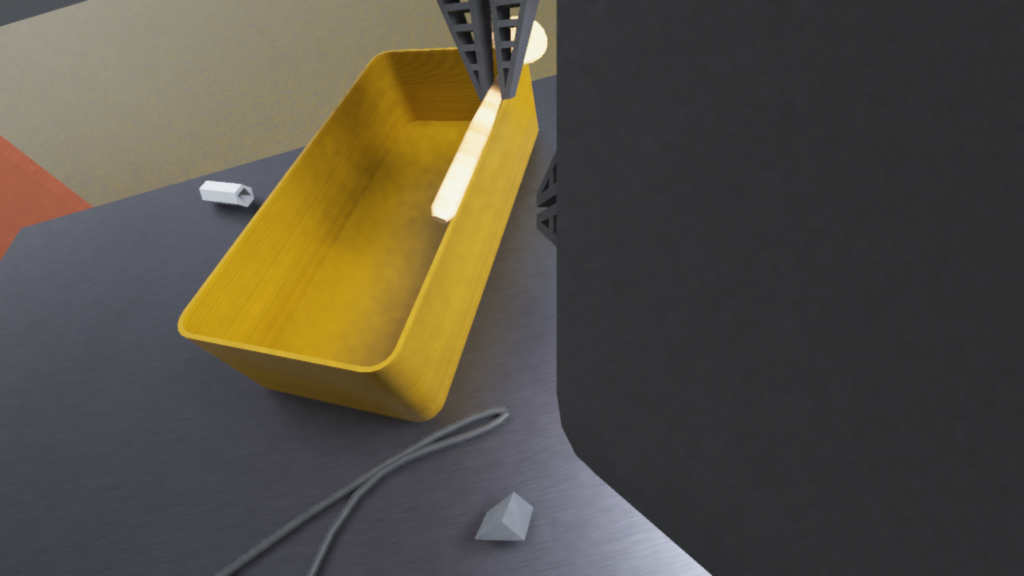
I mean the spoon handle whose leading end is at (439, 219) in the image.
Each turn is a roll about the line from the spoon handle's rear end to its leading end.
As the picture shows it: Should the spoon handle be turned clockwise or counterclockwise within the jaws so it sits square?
counterclockwise

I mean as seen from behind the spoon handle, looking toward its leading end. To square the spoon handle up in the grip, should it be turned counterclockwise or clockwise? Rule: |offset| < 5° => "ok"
clockwise

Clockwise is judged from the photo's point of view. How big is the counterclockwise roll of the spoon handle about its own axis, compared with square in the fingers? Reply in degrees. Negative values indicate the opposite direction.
-25

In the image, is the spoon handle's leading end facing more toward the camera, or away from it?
toward

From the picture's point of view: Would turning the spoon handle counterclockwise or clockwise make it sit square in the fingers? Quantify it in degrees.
counterclockwise, 25°
